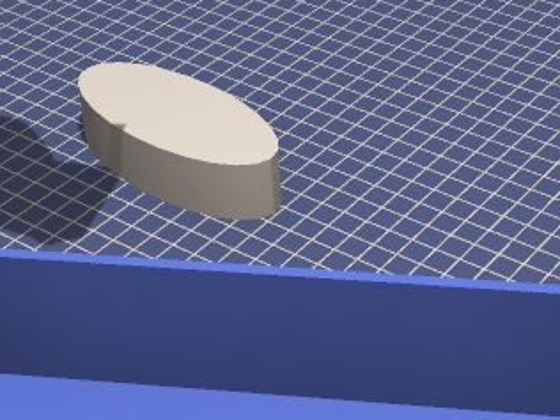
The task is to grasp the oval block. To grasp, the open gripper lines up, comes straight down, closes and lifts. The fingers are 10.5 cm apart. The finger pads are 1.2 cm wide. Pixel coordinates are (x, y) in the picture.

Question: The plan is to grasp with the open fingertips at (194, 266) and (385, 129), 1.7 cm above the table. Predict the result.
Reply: The fingers miss it, and close on air.
